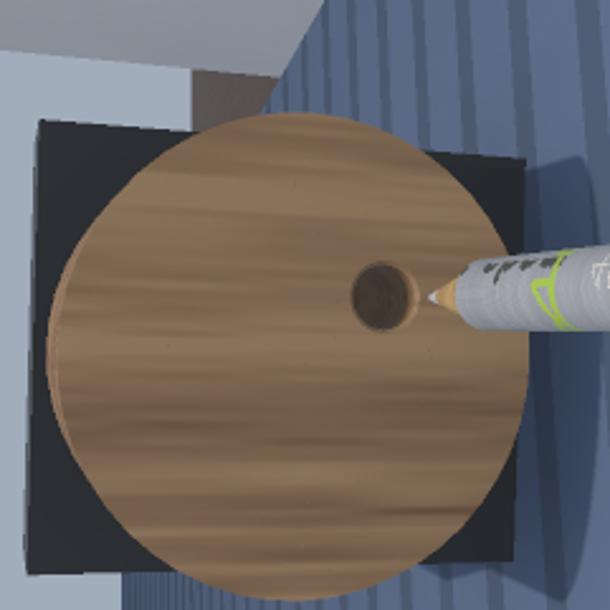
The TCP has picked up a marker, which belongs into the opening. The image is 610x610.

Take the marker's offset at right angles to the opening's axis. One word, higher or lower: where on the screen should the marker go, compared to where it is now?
higher
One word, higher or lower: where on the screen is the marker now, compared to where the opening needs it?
lower
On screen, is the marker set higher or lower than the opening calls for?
lower
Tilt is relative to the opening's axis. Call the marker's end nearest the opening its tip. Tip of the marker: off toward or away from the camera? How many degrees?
Toward, 4°
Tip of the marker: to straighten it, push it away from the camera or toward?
Away
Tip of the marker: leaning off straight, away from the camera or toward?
Toward
